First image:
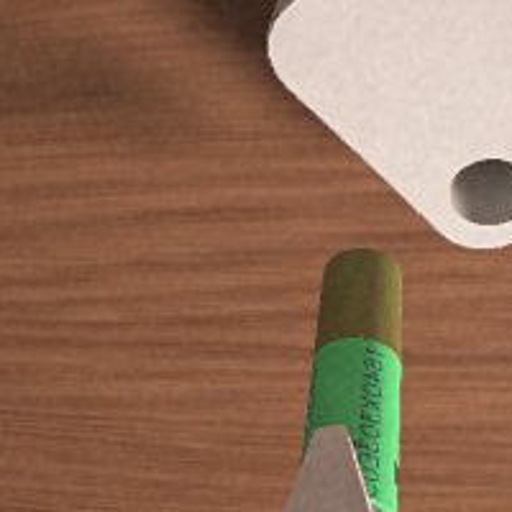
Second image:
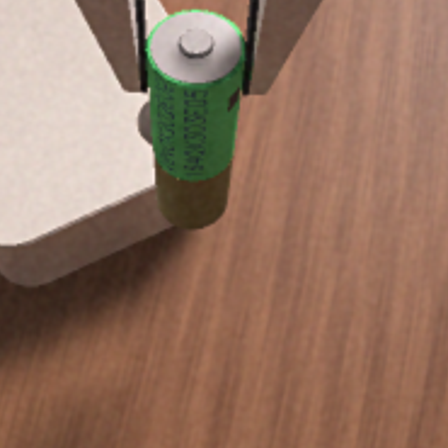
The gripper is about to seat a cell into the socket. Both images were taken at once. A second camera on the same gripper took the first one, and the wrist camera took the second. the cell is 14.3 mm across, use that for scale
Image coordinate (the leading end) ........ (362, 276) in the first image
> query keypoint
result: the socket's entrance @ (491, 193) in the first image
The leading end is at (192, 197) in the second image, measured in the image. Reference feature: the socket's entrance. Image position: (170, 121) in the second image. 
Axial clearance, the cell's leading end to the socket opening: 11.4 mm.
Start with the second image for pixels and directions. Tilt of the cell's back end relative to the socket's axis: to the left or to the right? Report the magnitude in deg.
0 deg

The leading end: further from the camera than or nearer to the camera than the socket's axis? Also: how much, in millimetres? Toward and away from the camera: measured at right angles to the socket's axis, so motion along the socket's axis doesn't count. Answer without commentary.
nearer, 25 mm

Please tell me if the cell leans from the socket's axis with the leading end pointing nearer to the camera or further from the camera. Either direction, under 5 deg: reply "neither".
neither
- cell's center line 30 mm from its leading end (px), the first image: (353, 409)
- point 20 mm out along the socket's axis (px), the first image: (499, 268)
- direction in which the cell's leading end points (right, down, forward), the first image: [0.06, -0.72, 0.69]
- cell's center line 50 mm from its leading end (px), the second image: (196, 46)
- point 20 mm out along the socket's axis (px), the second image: (169, 70)
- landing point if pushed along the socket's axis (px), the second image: (191, 221)
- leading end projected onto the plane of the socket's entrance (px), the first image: (365, 234)

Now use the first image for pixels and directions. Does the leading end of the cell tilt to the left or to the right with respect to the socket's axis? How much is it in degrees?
0 deg
